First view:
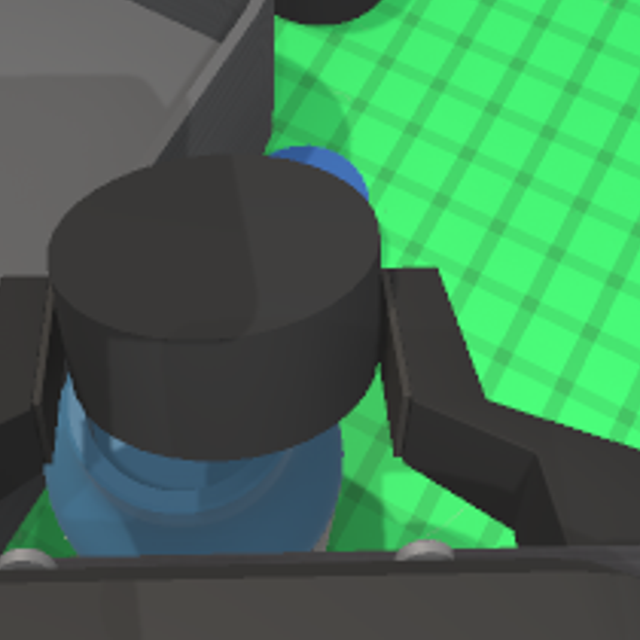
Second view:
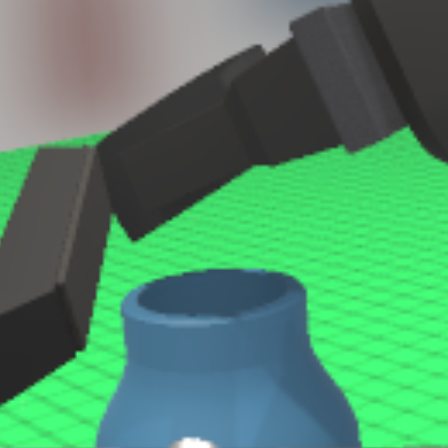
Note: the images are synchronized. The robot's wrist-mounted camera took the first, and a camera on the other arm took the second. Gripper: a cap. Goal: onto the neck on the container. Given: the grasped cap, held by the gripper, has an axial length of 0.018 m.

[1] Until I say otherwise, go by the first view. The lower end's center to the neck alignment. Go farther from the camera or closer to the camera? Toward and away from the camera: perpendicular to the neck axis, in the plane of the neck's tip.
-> Farther
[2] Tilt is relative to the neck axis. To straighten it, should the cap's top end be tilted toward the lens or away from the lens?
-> Toward the lens, 30 degrees.
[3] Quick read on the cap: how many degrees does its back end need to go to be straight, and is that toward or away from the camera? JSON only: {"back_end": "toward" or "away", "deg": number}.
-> {"back_end": "toward", "deg": 30}
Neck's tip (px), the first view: (180, 396)
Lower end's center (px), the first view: (223, 354)
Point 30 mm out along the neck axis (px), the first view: (162, 315)
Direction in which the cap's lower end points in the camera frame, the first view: [0.08, 0.78, 0.62]
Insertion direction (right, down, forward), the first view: [0.05, 0.37, 0.93]
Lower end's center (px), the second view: (222, 185)
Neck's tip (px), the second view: (212, 292)
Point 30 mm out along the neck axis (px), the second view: (199, 130)
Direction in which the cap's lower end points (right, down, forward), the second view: [0.53, 0.84, 0.10]
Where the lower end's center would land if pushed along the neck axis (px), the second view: (230, 281)
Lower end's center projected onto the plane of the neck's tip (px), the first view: (228, 400)
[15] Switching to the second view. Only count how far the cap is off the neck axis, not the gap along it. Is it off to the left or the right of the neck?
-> right
